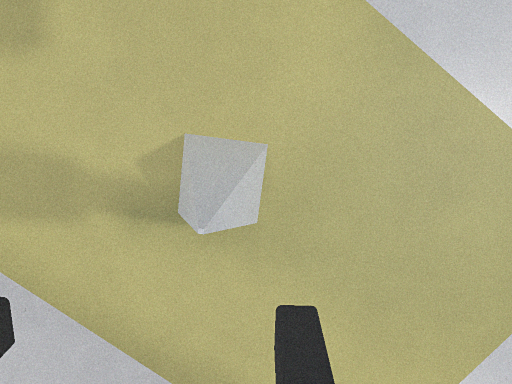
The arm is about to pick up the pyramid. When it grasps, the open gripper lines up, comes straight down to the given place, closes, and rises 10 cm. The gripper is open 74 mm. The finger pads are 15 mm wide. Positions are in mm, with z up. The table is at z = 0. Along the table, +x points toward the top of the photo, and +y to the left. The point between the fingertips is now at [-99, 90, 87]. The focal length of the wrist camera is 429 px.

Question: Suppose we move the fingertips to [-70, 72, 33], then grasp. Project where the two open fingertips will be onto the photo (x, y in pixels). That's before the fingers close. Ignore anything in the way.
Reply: [127, 179] and [318, 184]

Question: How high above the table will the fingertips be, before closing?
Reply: 33 mm

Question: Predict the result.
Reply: It's held firmly, and lifts cleanly.

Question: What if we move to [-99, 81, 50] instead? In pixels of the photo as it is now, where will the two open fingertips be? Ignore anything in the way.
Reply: [93, 265] and [295, 271]
